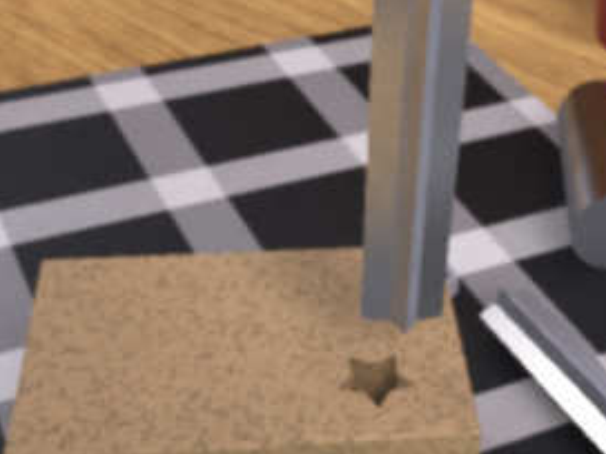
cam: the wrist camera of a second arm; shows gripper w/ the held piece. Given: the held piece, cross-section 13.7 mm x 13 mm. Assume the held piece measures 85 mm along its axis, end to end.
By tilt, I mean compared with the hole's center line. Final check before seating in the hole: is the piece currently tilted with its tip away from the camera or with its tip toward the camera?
It is tilted with its tip 4° toward the camera.
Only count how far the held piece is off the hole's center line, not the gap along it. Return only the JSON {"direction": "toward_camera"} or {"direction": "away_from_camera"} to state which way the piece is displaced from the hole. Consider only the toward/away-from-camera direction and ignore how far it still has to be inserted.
{"direction": "away_from_camera"}
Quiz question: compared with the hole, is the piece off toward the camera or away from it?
Away from it
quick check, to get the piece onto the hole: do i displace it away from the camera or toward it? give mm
toward the camera, 3.8 mm
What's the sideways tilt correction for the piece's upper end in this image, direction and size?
Left, 2°
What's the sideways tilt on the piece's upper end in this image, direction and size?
Right, 2°
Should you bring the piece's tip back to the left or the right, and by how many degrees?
The right, 2°
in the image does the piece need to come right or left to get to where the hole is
left
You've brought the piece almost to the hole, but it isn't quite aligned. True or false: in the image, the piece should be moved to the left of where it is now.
True
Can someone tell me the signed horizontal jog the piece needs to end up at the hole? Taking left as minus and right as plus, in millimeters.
-4.0 mm
